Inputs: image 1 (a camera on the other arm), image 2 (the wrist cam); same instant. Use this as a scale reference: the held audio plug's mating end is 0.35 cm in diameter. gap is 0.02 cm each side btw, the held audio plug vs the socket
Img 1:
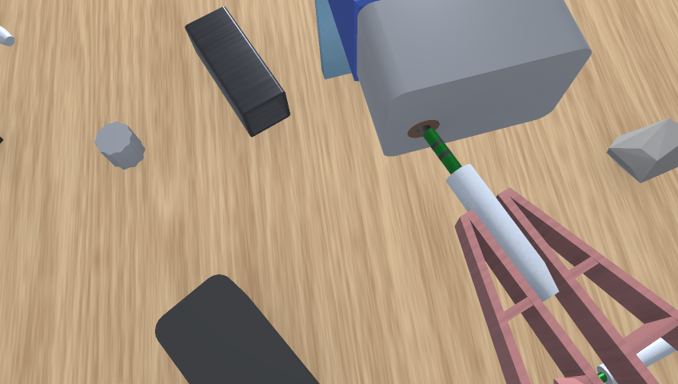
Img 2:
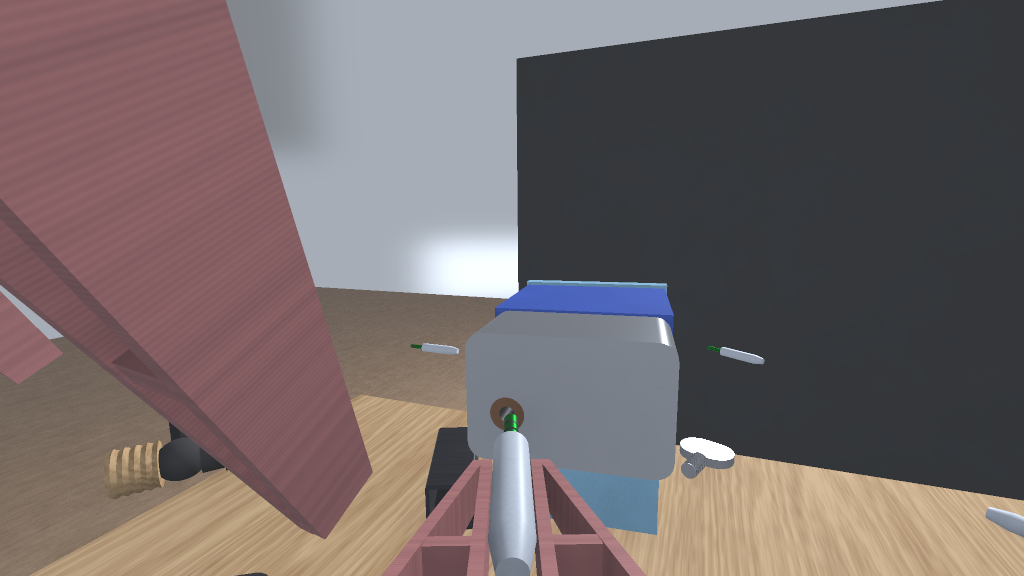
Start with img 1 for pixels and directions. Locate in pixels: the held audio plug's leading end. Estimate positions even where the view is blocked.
[427, 131]

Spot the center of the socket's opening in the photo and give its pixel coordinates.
[423, 128]

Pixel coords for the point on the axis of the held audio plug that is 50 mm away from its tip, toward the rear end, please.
[549, 296]

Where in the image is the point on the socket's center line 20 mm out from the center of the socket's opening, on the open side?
[449, 198]

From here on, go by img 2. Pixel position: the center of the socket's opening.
[507, 414]

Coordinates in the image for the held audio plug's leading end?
[510, 419]

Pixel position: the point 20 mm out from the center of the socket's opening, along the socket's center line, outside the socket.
[481, 454]

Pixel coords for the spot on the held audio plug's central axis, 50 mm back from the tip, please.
[512, 572]

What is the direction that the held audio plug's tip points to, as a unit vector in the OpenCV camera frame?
[-0.01, -0.15, 0.99]

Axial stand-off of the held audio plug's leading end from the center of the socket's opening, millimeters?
0.5 mm

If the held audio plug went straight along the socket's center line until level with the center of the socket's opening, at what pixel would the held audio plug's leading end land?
[511, 418]

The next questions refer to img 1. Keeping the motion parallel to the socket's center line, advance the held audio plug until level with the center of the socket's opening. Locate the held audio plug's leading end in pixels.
[427, 129]

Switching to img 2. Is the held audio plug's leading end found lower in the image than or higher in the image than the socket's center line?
lower

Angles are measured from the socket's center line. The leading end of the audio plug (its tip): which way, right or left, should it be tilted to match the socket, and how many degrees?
Right, 15°

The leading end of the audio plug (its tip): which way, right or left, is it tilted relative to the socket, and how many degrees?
Left, 15°

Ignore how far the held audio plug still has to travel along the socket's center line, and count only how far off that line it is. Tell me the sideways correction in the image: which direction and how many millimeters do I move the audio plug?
Left, 1.1 mm

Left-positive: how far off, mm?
-1.1 mm
